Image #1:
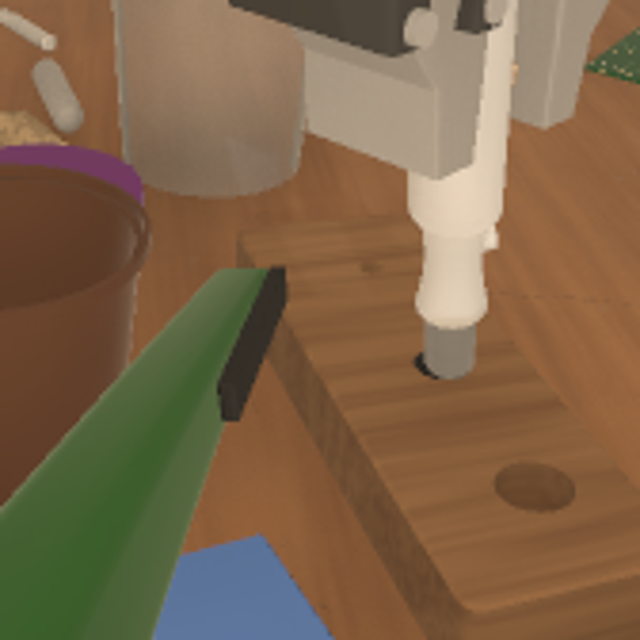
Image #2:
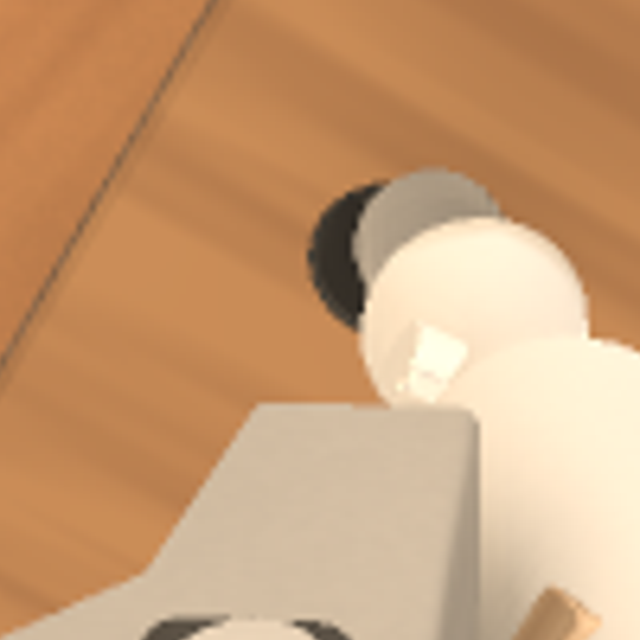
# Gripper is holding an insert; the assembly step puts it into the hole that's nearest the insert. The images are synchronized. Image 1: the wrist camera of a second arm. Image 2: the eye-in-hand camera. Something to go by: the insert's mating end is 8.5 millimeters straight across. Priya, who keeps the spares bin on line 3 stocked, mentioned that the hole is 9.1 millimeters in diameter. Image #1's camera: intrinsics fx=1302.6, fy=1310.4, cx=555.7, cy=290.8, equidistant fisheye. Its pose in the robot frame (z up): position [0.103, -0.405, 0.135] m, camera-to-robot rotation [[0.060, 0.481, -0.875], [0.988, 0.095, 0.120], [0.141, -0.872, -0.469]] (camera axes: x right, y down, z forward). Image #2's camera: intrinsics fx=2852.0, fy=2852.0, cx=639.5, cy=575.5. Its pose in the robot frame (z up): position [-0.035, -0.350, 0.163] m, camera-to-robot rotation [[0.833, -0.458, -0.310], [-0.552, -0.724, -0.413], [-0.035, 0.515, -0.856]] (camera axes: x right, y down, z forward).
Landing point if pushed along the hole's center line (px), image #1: (447, 375)
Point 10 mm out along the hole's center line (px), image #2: (375, 341)

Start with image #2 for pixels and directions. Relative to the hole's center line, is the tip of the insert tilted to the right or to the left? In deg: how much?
13° left

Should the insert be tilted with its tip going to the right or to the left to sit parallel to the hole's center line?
Right
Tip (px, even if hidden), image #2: (429, 240)

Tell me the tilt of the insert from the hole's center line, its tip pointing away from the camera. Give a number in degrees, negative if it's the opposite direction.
+9
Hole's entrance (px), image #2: (396, 263)
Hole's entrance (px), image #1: (442, 364)
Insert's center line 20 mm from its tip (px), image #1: (452, 275)
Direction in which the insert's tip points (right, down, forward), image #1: [-0.08, 0.71, 0.70]

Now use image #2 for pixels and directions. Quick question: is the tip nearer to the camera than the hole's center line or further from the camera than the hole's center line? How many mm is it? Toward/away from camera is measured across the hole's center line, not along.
3.2 mm nearer

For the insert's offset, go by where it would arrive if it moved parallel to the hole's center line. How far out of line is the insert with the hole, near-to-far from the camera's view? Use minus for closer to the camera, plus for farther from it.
-3.2 mm
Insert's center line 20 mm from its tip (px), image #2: (496, 369)
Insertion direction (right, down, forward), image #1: [-0.14, 0.87, 0.47]
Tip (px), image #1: (449, 361)
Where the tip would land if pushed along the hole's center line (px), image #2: (434, 219)
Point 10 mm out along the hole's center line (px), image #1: (448, 314)

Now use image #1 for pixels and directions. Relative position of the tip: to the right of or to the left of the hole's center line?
Right

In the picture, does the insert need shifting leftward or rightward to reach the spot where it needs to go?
It needs shifting leftward.
